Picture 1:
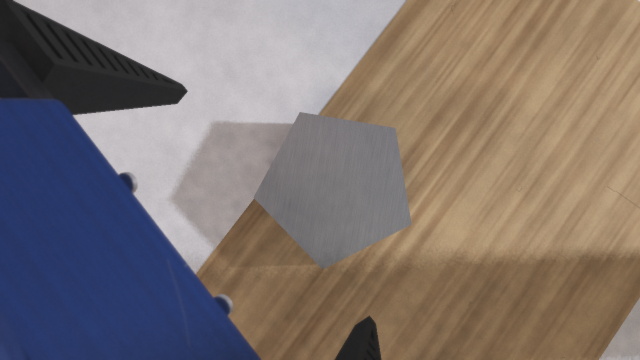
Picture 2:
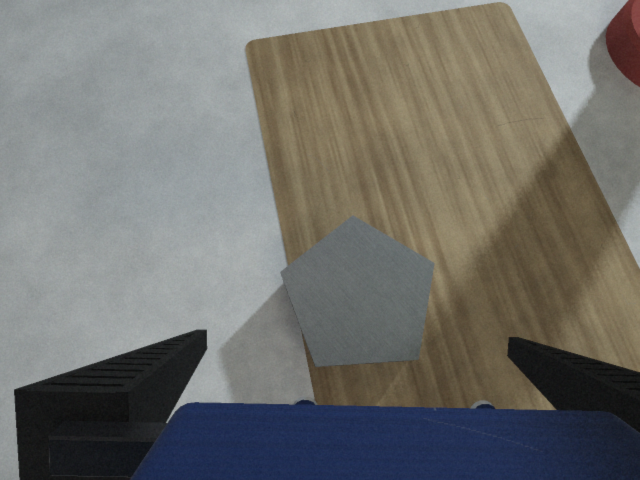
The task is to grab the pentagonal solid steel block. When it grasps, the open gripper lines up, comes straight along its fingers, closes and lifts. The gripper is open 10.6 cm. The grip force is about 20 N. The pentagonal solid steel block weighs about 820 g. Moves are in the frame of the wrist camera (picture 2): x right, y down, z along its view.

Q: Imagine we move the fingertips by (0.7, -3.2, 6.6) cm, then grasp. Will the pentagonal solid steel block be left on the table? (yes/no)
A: yes

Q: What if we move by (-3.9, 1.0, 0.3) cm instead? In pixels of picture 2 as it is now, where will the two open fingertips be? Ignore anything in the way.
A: (102, 365) and (396, 372)

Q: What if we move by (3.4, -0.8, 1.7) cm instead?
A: (306, 308) and (574, 314)
